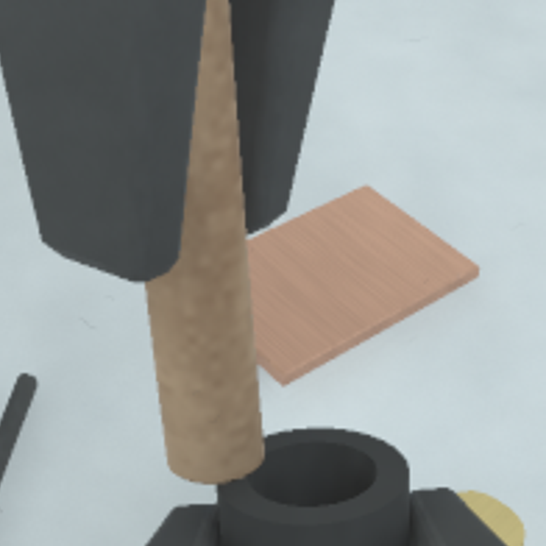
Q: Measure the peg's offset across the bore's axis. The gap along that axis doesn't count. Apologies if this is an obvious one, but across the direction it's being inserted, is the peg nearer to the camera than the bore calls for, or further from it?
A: further
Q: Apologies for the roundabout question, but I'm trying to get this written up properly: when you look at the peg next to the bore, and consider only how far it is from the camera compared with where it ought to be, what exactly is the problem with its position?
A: It's too far from the camera
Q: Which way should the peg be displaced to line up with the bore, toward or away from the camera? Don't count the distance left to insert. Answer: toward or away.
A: toward
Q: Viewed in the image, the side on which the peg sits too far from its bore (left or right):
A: Left
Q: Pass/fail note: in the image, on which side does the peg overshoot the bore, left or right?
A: Left
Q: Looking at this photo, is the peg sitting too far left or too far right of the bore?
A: It's sitting too far left.
